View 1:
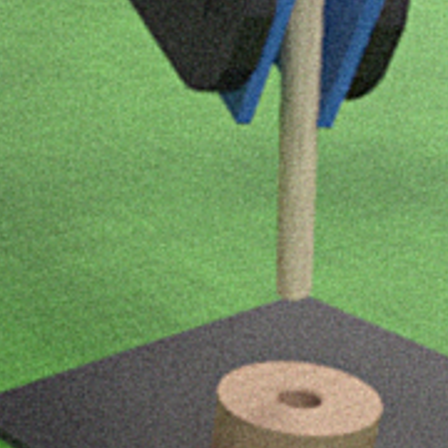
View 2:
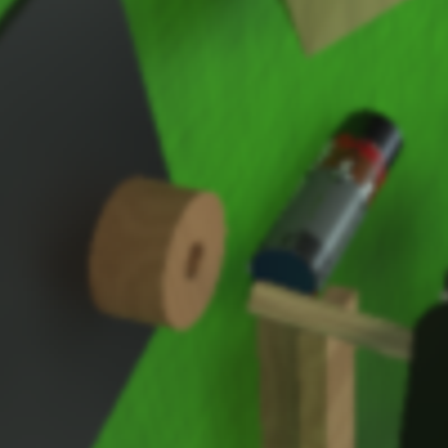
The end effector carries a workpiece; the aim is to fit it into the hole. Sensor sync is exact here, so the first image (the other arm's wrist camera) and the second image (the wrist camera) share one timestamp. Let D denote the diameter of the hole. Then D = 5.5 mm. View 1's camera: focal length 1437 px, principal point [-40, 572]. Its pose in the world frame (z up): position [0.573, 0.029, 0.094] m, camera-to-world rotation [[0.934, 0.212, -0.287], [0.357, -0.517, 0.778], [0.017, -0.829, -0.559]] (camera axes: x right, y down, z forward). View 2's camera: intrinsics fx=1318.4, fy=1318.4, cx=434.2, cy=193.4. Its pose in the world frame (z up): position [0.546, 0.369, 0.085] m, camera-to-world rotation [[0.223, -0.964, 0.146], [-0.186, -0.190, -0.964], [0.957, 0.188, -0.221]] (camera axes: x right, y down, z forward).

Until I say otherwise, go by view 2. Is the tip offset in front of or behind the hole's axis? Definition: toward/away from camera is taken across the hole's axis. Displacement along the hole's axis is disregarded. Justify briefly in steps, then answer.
View 2: tip at [252, 296], hole at [195, 260]
View 1: tip at [293, 289], hole at [299, 397]
Let g be the gap along the axis, d the offset away from view 2's camera, and s the offset downward in view 2
s ≈ 3.1 mm
In view 2 it looks 8.4 mm out along the axis: 0.93 g + 0.38 d = 8.4
In view 1 it looks 12.9 mm out along the axis: 0.9 g - 0.44 d + 0.02 s = 12.9
Solving: g = 11.4 mm, d = -5.8 mm
=> In front

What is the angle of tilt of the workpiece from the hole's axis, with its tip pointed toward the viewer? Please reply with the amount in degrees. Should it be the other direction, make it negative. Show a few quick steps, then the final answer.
If it were straight, the workpiece would be seen about 70° from end-on
It's seen about 85° from end-on
Its tail end leans 85 - 70 = 15° away from the viewer, so its tip points toward the viewer
=> 15

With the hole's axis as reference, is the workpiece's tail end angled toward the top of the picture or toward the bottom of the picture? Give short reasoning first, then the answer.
Tip at [252, 296]
20 mm back along its center line: [394, 340]
If it were straight, that would be at [393, 327]
The difference has a component of 13.0 px toward the bottom of the picture
At about 7.54 px/mm, that's 13.0 / 7.54 = 1.7 mm
Its tail end leans asin(1.7 / 20) = 5° that way, so its tip points toward the top of the picture
=> Down
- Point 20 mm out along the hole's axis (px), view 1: [325, 242]
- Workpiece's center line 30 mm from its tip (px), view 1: [300, 59]
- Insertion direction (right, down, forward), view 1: [-0.02, 0.83, 0.56]
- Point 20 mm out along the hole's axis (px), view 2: [328, 289]
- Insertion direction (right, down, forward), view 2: [-0.96, -0.19, 0.22]
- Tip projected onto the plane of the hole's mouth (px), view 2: [174, 278]
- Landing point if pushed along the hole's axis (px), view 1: [280, 374]
